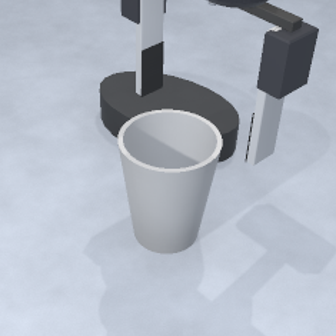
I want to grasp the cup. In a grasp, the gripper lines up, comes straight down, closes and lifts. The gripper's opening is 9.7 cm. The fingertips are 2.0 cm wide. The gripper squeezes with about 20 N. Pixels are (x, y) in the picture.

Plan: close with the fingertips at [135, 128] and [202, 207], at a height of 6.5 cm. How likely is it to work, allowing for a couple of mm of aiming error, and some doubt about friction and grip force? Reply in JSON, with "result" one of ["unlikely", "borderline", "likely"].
{"result": "likely"}
